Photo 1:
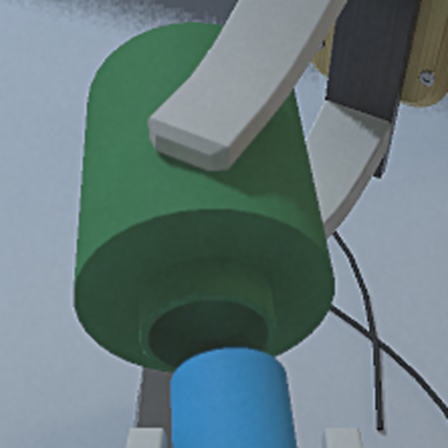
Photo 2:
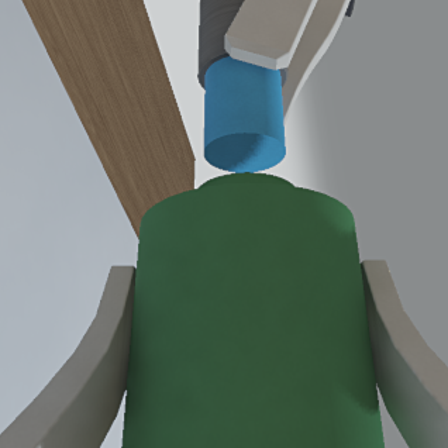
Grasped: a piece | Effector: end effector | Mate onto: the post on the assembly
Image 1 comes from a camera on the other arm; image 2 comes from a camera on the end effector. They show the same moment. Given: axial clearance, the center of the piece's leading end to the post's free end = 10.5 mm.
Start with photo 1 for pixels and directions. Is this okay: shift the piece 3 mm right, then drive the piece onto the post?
Yes. It's already straight, so go ahead.
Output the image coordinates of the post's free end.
(228, 382)
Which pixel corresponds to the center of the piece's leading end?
(208, 337)
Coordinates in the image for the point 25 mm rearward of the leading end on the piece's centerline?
(202, 245)
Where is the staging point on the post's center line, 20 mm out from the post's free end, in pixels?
(221, 300)
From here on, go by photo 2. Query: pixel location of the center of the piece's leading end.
(246, 195)
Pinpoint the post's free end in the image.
(244, 154)
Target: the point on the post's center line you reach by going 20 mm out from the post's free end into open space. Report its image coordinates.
(246, 224)
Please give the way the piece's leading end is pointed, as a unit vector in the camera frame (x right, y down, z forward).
[-0.01, -0.84, 0.55]
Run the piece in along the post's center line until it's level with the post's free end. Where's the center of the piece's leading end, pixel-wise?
(245, 159)
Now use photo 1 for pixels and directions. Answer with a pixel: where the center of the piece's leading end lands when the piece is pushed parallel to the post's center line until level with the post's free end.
(211, 382)
